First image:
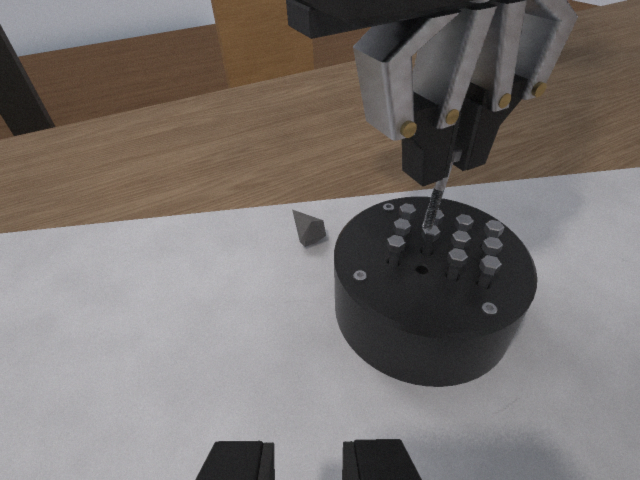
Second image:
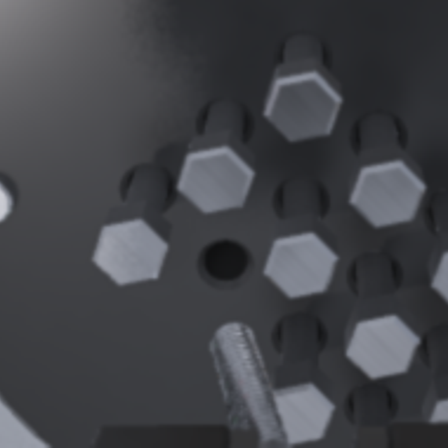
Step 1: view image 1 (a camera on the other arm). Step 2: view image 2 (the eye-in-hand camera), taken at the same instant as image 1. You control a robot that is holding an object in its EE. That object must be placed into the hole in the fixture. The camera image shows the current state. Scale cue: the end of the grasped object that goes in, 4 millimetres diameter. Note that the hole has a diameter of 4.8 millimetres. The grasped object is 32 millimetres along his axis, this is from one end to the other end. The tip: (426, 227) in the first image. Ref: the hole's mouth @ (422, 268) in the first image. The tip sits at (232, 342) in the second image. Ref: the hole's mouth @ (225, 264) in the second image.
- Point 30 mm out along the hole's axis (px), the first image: (433, 211)
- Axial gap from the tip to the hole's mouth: 18 mm
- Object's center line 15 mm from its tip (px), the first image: (438, 192)
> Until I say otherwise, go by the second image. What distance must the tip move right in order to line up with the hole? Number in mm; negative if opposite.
-2
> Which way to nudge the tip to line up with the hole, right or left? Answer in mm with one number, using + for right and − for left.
-2
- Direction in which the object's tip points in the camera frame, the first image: [-0.12, 0.84, 0.53]
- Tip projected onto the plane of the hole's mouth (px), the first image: (420, 261)
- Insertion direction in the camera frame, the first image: [0.04, 0.73, 0.68]
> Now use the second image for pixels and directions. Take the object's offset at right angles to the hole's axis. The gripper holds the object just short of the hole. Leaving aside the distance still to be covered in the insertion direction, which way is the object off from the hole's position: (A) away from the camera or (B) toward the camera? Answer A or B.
B
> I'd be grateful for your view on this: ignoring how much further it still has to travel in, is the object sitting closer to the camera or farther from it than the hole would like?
closer
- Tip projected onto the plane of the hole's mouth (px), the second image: (243, 232)
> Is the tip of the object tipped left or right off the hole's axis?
Left
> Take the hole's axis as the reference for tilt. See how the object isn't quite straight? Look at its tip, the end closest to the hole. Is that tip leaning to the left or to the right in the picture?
Left
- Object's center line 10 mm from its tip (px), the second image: (252, 409)
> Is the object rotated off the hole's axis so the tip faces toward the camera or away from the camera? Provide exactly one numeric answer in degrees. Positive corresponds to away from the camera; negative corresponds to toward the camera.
7
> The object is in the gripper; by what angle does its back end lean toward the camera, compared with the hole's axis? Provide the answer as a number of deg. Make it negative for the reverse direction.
7
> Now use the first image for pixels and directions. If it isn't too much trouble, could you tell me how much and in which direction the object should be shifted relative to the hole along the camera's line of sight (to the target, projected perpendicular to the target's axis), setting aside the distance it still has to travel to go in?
4 mm toward the camera
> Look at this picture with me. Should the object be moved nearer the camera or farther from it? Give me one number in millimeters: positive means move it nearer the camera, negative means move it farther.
+4 mm
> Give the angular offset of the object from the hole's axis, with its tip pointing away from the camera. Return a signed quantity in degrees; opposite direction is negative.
-13
